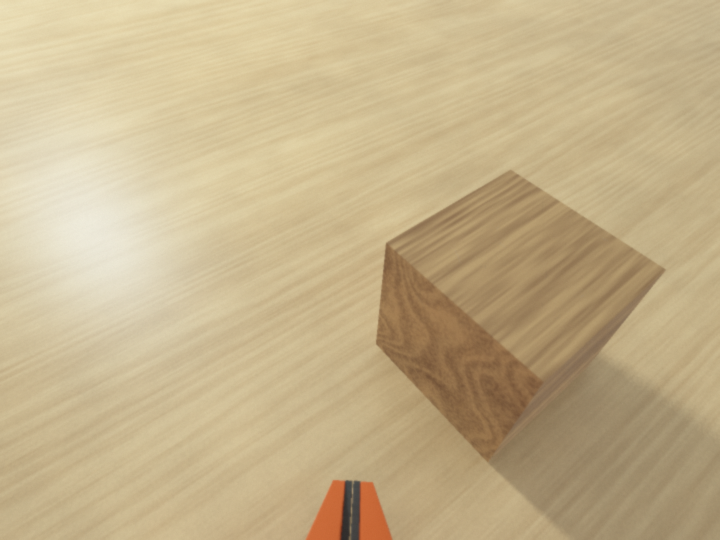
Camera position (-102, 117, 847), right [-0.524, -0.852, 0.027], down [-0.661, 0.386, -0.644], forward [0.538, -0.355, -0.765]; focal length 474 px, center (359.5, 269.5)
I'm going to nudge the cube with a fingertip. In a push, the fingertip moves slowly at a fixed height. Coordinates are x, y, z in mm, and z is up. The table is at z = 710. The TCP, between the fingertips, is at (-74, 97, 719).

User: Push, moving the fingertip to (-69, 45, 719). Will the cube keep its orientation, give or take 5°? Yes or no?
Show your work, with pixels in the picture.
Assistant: The push goes from (352, 491) to (495, 380).
In the picture, it goes mostly right.
The center of mass is at (499, 312). Projected to the push's height, it's at (487, 340).
The push's line passes below the center of mass.
Pushing right, below the center of mass, turns it counterclockwise.
Answer: No
